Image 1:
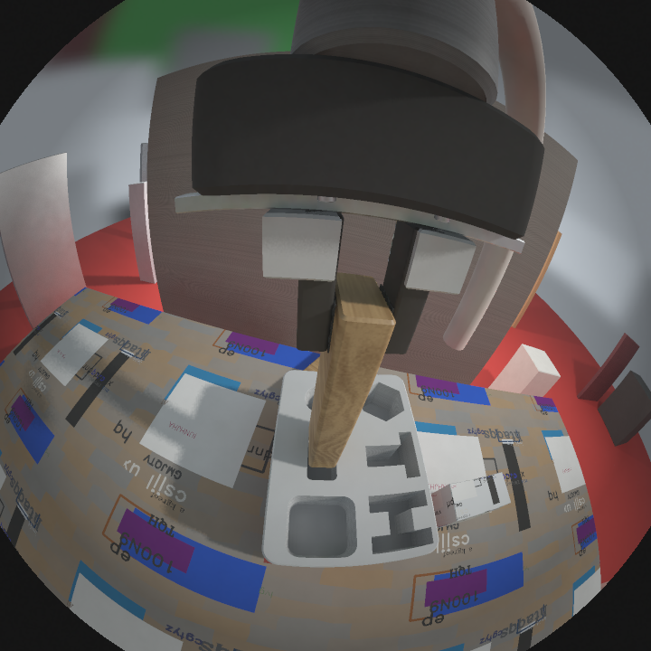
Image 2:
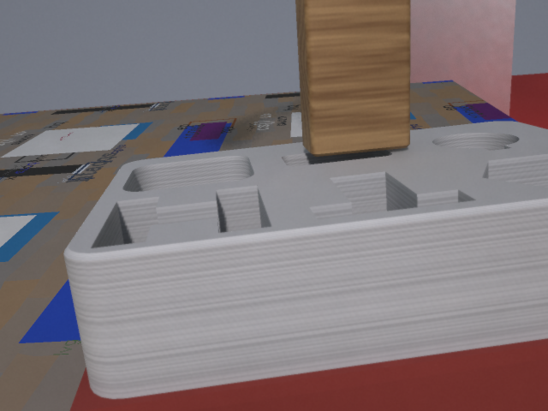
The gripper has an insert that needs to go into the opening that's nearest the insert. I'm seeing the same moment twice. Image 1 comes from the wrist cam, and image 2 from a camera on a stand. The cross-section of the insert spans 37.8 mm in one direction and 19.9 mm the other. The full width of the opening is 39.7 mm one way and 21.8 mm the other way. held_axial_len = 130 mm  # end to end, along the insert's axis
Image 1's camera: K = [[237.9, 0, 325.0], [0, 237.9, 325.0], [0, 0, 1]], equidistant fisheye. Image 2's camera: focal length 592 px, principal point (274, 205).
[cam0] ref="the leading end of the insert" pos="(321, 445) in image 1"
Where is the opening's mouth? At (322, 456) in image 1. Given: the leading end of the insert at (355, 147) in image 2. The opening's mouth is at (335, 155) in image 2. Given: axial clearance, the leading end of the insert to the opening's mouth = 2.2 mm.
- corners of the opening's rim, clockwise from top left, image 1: (308, 433), (335, 434), (337, 480), (306, 479)
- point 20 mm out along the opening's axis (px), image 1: (324, 445)
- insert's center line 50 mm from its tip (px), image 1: (331, 411)
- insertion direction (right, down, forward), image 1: [-0.09, 0.80, 0.60]
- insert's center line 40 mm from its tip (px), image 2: (352, 39)
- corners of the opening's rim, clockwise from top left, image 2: (280, 156), (378, 145), (394, 155), (287, 167)
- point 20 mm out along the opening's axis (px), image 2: (332, 102)
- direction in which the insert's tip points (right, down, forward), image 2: [0.07, 0.95, 0.31]
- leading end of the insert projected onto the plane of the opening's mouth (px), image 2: (355, 153)
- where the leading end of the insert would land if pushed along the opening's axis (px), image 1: (321, 446)
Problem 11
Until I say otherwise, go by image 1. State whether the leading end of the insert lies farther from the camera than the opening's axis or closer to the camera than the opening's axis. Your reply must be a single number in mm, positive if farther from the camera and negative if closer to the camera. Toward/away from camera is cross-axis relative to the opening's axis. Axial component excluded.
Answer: 8
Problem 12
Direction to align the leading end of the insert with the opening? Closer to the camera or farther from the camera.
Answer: closer
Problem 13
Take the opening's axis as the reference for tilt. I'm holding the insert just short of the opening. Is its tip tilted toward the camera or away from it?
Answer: Toward the camera.
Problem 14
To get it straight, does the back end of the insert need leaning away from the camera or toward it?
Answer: Toward the camera
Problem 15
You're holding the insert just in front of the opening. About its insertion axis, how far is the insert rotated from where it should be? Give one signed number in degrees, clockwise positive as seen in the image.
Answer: -2°
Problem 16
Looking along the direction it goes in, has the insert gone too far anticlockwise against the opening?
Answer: Yes
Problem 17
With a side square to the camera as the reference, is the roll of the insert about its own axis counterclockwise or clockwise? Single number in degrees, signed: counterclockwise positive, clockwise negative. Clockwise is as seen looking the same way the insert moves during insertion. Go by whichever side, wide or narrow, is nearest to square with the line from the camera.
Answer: 15
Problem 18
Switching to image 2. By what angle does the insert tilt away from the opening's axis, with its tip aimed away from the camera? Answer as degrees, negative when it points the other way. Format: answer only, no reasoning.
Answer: 2
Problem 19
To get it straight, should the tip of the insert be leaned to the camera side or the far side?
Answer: Lean it 2° to the camera side.
